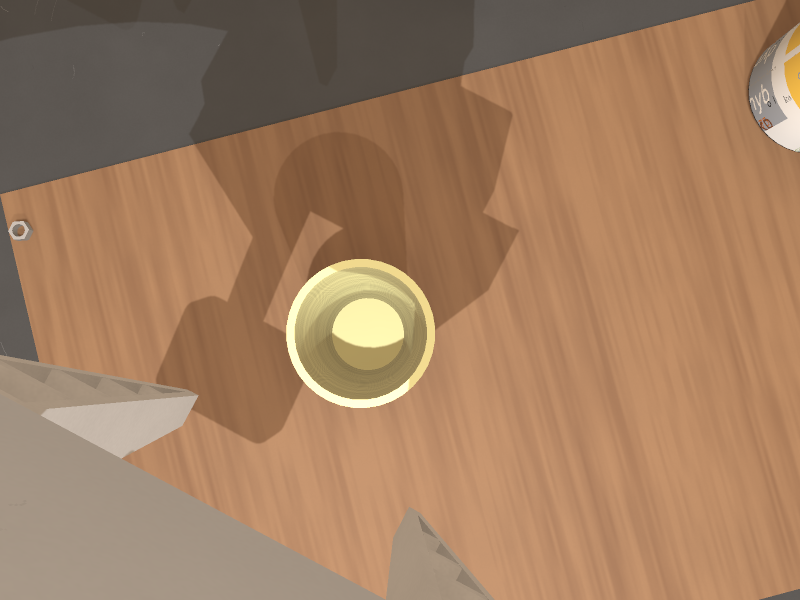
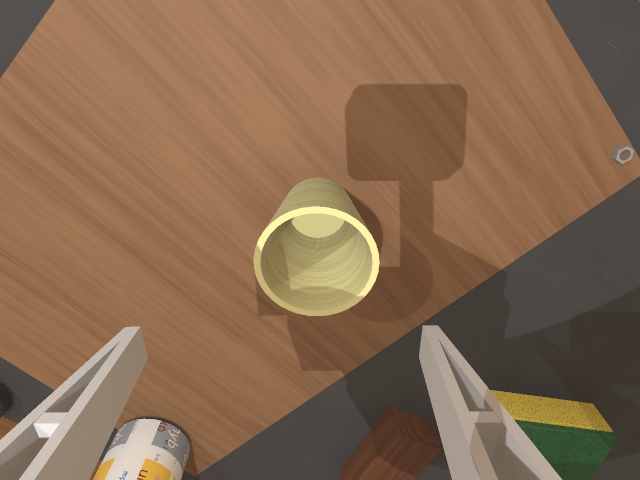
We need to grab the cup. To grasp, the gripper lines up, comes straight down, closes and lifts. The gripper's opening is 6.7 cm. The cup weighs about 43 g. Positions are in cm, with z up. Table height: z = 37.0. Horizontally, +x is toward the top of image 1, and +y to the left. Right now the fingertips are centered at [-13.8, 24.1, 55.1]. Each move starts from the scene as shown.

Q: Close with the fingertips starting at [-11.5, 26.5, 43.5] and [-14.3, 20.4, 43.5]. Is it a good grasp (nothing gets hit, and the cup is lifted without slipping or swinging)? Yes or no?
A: No

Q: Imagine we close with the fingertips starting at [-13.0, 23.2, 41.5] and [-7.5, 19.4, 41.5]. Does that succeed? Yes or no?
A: No
